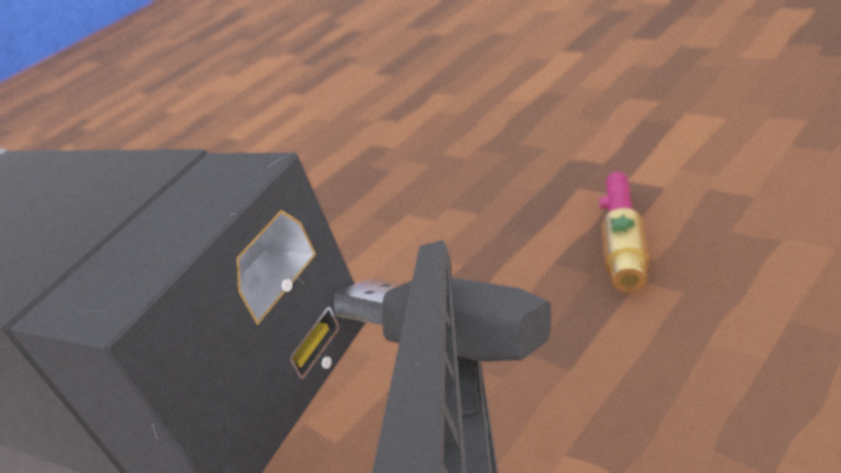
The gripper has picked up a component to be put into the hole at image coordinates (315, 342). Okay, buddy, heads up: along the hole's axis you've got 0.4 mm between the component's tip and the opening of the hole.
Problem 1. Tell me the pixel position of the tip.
[353, 296]
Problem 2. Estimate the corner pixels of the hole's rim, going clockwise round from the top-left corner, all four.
[328, 308], [337, 327], [301, 377], [291, 358]
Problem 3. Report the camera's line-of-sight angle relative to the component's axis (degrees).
54 deg
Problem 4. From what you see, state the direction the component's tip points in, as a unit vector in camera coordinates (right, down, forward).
[-0.84, -0.10, 0.53]
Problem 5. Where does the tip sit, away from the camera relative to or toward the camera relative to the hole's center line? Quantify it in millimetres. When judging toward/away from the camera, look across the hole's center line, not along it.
Away, 8.8 mm
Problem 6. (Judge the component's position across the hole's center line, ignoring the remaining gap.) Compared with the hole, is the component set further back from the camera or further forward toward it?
Further back
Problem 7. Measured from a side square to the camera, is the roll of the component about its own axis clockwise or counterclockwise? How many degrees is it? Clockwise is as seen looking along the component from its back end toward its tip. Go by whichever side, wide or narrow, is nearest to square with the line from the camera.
Counterclockwise, 21 deg
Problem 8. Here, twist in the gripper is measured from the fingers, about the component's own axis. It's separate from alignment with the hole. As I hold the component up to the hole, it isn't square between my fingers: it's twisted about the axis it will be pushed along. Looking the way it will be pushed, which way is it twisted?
Clockwise
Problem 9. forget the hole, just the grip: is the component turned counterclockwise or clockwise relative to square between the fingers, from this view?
clockwise
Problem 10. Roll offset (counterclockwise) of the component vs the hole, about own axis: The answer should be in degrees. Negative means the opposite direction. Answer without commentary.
-28
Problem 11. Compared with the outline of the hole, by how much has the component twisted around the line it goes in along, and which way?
Clockwise, 28°.
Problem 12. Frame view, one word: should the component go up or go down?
down
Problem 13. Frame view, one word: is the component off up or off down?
up
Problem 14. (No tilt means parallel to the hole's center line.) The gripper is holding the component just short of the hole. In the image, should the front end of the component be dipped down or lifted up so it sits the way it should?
down
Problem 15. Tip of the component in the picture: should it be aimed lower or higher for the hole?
lower
